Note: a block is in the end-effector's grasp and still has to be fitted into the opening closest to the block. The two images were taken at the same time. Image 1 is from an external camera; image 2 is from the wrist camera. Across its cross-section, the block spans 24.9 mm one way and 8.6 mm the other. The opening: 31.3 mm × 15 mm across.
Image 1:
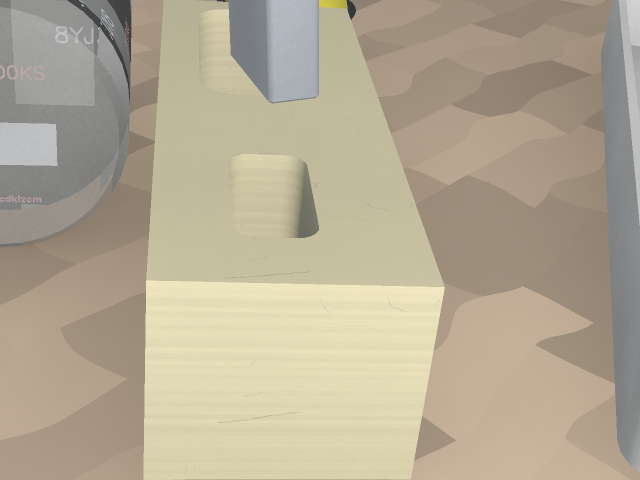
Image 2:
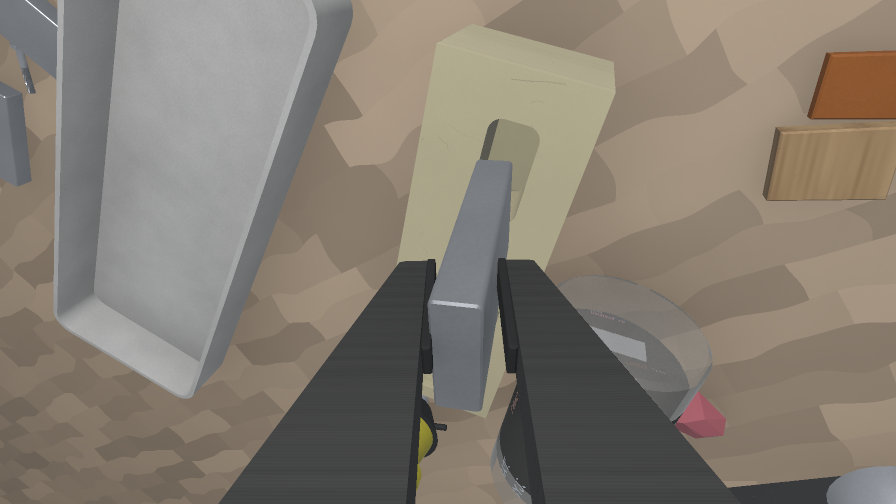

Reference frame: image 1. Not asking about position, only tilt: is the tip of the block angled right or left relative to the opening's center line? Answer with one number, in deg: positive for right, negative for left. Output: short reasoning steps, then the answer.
Tip at x=272, y=75
10 mm back along its center line: x=271, y=18
If it were straight, that would be at x=277, y=19
The difference has a component of 5.5 px left
At about 6.06 px/mm, that's 5.5 / 6.06 = 0.9 mm
Its tail end leans asin(0.9 / 10) = 5° that way, so its tip points right
So: 5
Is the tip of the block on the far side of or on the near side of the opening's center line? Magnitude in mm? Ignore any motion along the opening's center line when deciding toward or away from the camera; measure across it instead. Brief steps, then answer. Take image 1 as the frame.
Image 1: tip at x=272, y=75, opening at x=271, y=193
Image 2: tip at x=493, y=206, opening at x=502, y=174
Let g be the gap along the axis, d the offset away from image 1's camera, and s the offset to the right in image 1
s ≈ -1.4 mm
In image 1 it looks 19.9 mm out along the axis: 0.88 g + 0.48 d = 19.9
In image 2 it looks 8.0 mm out along the axis: 0.4 g + 0.91 d + 0.04 s = 8.0
Solving: g = 23.4 mm, d = -1.4 mm
So: Near side, 1.4 mm
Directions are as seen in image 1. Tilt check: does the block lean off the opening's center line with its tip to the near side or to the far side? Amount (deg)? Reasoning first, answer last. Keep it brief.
If it were straight, the block would be seen about 68° from end-on
It's seen about 70° from end-on
Its tail end leans 70 - 68 = 2° to the far side, so its tip points to the near side
So: Near side, 2°
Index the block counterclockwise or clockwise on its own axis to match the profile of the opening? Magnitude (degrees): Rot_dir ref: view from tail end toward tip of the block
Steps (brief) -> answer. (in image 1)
Across its tip, its midline runs from x=248, y=78 to x=297, y=72
Matched to the opening, that would run from x=247, y=76 to x=298, y=74
So it's rolled about 13° counterclockwise
So: Clockwise, 13°
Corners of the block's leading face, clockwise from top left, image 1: x=229, y=55, x=275, y=49, x=320, y=98, x=269, y=104
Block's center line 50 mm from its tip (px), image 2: x=459, y=350
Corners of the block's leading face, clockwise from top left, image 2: x=476, y=158, x=512, y=160, x=508, y=248, x=475, y=246
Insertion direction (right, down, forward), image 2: [0.28, -0.51, 0.82]
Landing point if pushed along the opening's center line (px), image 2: x=508, y=171
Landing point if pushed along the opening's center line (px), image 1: x=263, y=196
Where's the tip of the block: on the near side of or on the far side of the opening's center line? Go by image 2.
Near side
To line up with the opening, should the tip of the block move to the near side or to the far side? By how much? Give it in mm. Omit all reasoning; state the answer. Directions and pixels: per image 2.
Far side, 1.6 mm
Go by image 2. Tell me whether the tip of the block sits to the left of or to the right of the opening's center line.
Right
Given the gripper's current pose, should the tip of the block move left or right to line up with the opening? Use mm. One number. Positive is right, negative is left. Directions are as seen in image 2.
-1.4
